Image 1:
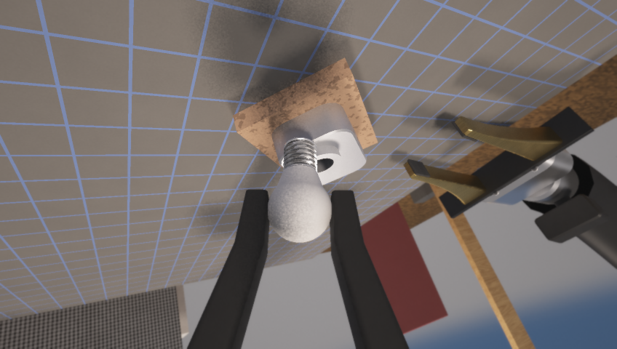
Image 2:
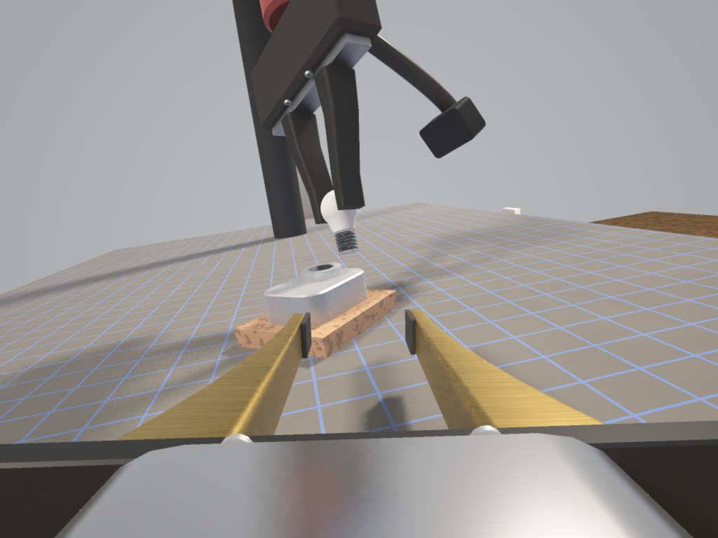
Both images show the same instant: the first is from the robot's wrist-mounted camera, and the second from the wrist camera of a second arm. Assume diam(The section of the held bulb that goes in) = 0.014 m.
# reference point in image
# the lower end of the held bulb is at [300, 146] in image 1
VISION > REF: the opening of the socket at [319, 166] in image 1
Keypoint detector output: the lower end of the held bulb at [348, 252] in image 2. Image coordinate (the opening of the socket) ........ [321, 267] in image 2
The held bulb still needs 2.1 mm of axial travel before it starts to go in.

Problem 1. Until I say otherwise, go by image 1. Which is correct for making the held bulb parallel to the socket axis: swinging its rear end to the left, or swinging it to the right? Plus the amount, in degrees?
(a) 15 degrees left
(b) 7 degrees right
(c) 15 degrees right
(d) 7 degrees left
c

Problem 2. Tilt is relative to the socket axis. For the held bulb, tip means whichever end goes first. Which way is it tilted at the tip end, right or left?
right

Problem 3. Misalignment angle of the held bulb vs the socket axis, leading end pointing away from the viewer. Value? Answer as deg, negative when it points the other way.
10

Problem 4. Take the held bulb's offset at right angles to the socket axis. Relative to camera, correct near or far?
Far

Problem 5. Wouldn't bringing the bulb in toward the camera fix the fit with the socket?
No

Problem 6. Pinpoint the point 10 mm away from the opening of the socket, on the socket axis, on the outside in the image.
[325, 183]

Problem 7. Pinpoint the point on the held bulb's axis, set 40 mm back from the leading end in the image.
[299, 237]

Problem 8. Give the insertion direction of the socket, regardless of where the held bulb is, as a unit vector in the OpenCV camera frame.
[-0.28, -0.87, 0.41]

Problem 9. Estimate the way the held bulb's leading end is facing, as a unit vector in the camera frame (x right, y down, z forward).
[0.00, -0.85, 0.53]

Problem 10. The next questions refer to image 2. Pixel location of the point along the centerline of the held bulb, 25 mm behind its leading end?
[340, 214]

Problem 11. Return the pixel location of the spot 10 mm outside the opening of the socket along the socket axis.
[318, 250]

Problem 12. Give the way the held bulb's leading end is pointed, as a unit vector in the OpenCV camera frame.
[0.20, 0.98, -0.09]

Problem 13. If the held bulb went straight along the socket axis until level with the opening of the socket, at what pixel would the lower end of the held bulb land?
[349, 255]

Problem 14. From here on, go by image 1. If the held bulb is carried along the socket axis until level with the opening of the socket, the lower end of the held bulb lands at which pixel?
[298, 142]

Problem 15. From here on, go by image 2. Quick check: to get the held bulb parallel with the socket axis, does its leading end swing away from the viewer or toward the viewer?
Away

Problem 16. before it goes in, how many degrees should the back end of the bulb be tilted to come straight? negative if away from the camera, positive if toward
+17°
